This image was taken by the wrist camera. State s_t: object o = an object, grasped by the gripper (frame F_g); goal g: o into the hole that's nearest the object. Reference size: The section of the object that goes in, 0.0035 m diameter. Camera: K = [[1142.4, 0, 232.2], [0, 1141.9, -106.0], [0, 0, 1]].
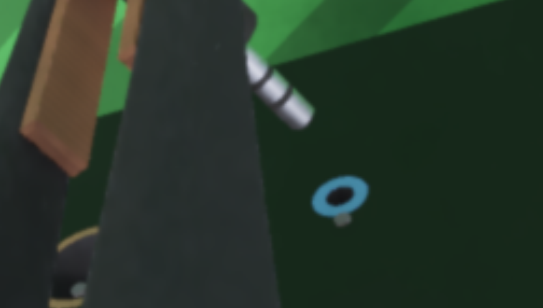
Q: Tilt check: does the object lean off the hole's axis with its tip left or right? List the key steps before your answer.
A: Tip at (304, 120)
10 mm back along its center line: (249, 65)
If it were straight, that would be at (277, 50)
The difference has a component of 32.3 px left
At about 8.79 px/mm, that's 32.3 / 8.79 = 3.7 mm
Its back end leans asin(3.7 / 10) = 22° that way, so its tip points right
So: Right
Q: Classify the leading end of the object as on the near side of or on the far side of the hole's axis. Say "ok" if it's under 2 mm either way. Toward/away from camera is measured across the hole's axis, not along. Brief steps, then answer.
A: Tip at (304, 120), hole at (340, 196)
Gap along the axis ≈ 16.8 mm
Pushed straight in, it lands at (346, 230)
Its miss has a component of 34.2 px to the near side
Scale that way ≈ 5.11 px/mm
Offset = 34.2 / 5.11 = 6.7 mm
So: Near side
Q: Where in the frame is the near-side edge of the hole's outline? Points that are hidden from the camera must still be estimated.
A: (343, 205)
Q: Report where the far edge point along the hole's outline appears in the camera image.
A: (336, 187)
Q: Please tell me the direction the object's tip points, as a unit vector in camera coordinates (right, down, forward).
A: [0.65, 0.69, 0.31]
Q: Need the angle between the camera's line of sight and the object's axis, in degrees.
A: 61°
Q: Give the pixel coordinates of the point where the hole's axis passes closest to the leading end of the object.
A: (299, 89)
